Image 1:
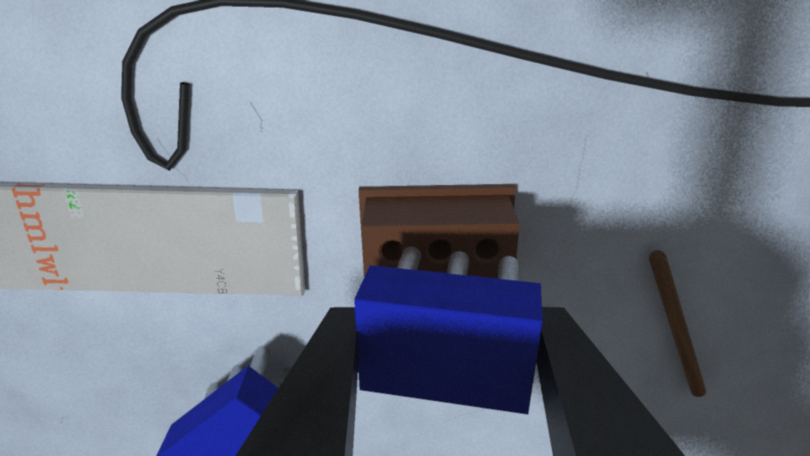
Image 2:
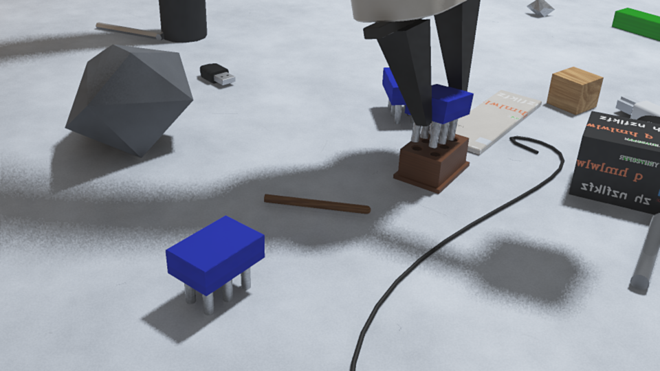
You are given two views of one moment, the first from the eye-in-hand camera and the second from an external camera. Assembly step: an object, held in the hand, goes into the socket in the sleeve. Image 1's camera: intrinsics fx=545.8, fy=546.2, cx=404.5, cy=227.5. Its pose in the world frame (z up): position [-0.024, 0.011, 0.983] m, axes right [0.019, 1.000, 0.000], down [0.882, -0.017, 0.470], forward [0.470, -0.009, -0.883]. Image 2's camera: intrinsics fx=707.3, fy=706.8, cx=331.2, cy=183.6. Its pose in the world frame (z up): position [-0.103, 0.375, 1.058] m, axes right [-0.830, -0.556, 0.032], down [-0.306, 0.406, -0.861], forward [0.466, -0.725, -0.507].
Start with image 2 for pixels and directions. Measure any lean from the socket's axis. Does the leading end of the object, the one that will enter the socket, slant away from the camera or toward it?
toward
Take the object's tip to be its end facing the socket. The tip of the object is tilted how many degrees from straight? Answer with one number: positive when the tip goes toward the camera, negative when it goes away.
+10°
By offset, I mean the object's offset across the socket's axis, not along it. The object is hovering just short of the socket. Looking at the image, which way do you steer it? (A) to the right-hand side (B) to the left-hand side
A
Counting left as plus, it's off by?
1.8 mm
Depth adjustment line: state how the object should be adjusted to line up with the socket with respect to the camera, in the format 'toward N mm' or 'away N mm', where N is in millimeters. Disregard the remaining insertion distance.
away 4.1 mm
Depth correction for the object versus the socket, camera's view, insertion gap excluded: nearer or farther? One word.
farther
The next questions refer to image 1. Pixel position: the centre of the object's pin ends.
(458, 279)
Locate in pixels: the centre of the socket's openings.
(439, 271)
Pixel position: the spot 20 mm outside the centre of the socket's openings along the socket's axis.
(444, 318)
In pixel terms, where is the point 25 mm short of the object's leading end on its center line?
(446, 344)
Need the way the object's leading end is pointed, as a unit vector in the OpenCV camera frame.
[0.19, -0.47, 0.86]
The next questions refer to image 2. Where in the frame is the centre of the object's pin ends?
(432, 140)
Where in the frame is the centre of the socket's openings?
(435, 143)
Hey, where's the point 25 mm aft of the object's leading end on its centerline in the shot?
(440, 99)
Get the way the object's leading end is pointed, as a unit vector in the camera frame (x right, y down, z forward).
[-0.13, 0.93, 0.36]
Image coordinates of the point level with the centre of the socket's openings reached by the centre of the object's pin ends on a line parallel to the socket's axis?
(432, 146)
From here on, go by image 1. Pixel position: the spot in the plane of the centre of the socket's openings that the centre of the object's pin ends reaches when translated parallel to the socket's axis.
(457, 271)
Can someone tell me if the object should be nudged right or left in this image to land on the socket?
It should be nudged left.
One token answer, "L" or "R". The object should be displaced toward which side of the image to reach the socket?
L
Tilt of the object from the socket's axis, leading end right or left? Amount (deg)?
right, 11 deg
